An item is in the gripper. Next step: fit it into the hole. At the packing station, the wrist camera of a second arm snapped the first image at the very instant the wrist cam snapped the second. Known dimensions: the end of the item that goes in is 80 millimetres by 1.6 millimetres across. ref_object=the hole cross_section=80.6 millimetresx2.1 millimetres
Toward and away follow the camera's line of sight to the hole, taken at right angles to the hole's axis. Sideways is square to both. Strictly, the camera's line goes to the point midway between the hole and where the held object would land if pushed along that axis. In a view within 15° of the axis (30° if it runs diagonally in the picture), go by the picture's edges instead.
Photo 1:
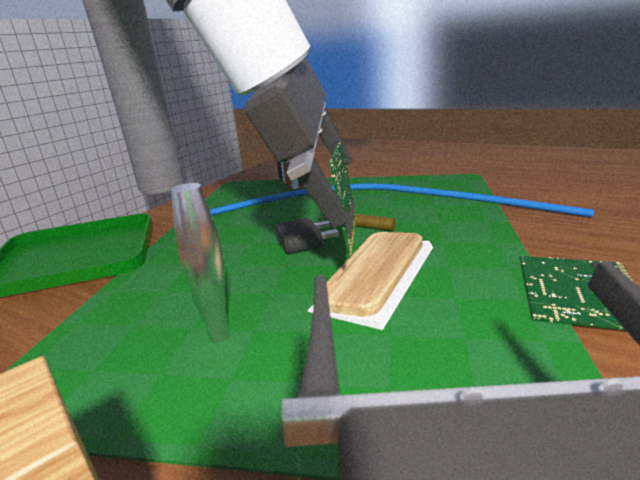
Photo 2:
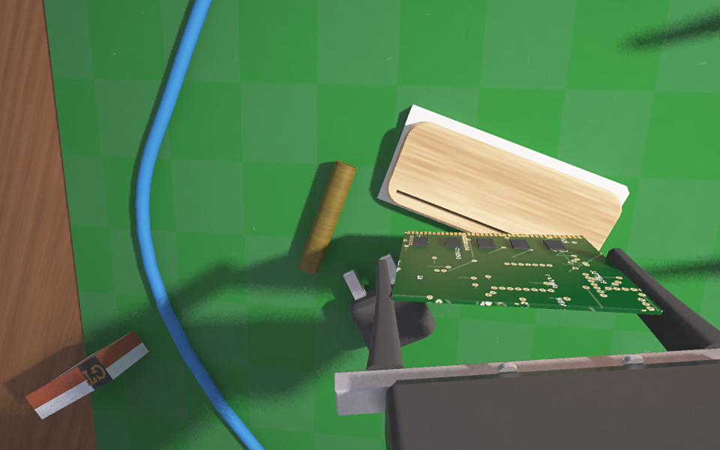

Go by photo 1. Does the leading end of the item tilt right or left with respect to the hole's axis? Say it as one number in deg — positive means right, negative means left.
2
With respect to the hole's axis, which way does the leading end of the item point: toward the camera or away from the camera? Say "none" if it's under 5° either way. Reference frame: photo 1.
none
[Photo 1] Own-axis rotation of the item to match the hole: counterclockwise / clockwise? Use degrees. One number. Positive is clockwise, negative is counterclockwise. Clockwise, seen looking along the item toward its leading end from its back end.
21
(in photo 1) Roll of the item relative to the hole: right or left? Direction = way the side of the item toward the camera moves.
right
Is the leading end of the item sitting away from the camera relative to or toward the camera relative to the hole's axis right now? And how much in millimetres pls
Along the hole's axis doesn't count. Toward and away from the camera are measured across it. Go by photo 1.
8 mm toward
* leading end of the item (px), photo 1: (352, 236)
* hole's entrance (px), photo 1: (359, 255)
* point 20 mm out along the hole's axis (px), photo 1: (355, 231)
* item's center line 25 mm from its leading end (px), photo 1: (346, 204)
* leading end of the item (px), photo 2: (490, 234)
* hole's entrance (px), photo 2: (468, 219)
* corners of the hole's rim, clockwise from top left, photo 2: (399, 190), (540, 245), (538, 248), (397, 194)
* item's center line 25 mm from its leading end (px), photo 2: (499, 255)
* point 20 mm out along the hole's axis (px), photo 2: (473, 230)
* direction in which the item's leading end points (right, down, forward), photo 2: [0.15, -0.32, 0.94]
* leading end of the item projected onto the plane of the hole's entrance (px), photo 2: (483, 223)
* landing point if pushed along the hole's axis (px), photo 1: (356, 259)
